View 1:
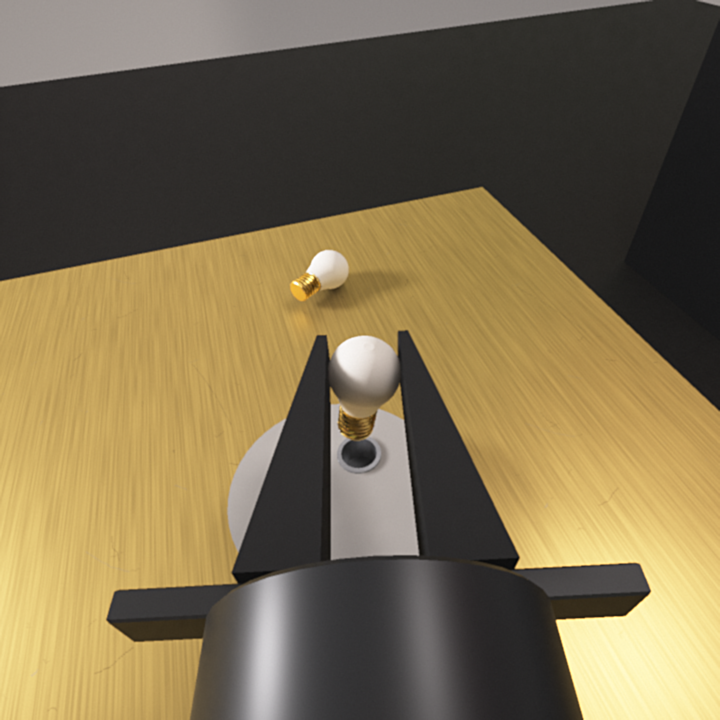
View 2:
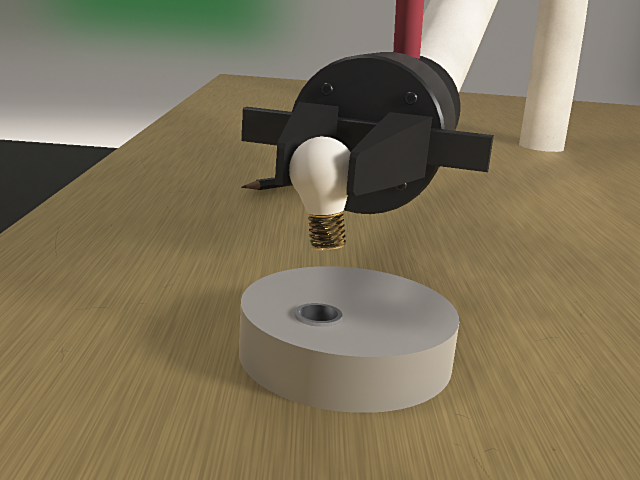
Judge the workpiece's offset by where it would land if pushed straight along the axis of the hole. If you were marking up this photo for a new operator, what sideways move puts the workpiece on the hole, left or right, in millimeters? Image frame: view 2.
Left, 1.3 mm

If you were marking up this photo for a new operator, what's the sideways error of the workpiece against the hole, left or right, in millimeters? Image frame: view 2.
Right, 1.3 mm

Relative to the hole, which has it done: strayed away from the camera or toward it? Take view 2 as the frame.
away

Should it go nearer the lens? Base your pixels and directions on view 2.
Yes

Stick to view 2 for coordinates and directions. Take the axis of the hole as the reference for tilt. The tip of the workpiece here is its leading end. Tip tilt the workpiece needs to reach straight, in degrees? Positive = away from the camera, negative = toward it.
+2°

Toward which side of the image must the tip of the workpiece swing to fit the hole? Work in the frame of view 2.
Left
